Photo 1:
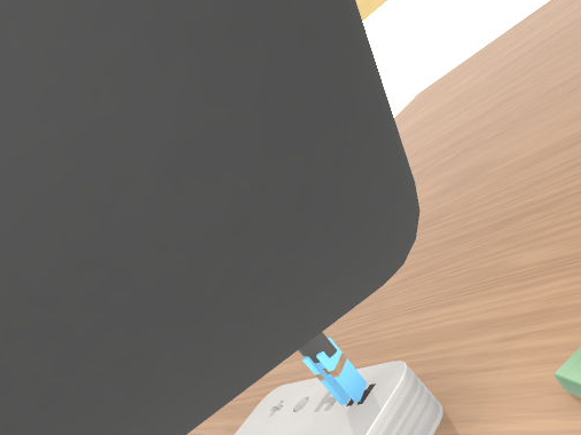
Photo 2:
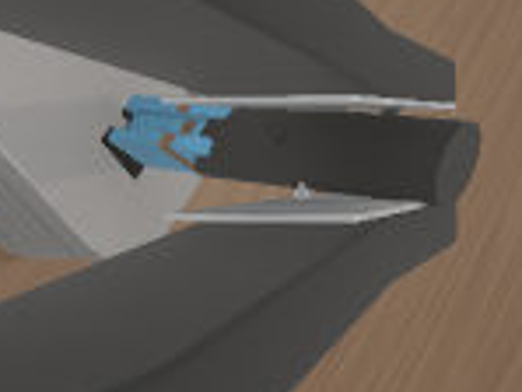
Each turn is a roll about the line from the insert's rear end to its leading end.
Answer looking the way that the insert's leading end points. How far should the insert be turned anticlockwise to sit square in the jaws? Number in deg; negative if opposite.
31
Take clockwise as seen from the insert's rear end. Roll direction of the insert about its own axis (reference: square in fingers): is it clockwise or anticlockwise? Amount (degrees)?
31° clockwise
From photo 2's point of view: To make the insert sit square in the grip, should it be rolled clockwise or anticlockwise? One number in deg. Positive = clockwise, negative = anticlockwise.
-31
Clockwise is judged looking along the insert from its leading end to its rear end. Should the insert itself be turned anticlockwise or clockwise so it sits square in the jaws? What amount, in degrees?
31° clockwise
